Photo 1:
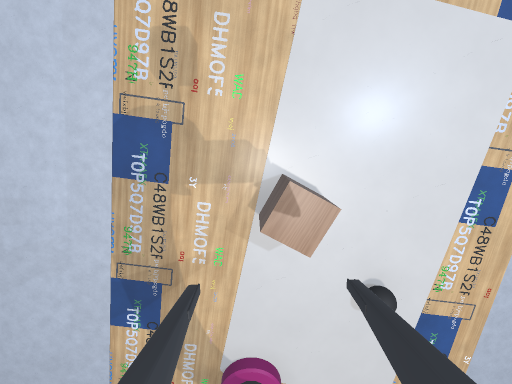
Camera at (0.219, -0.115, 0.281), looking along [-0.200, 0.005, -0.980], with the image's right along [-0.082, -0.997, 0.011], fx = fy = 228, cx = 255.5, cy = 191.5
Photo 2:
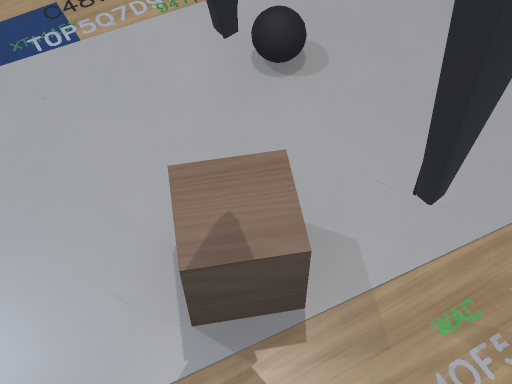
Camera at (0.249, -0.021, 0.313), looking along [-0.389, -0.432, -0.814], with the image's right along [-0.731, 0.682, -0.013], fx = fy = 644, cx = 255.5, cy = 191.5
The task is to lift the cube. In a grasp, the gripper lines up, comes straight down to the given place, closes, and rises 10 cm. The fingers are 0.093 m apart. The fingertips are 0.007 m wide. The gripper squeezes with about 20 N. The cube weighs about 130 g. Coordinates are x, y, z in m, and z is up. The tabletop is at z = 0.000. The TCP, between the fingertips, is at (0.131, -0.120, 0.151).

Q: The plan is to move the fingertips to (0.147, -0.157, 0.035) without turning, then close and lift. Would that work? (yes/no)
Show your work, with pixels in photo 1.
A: Open fingertips: (254, 209) and (337, 206)
Their height above the table: 0.035 m
Way in: clear.
The fingers overlap it by 0.026 m from their tips.
Width at the pads: 0.073 m
Once gripped, the pads press on it about 25° from head-on.
Weight: about 130 g
Center of mass: (295, 212), 0.007 m horizontally from the middle of where it's gripped
The pads can hold that.
Answer: yes

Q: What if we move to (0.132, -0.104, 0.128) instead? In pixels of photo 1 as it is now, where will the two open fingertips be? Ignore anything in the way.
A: (185, 269) and (312, 265)

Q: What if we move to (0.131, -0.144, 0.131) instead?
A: (238, 268) and (368, 264)
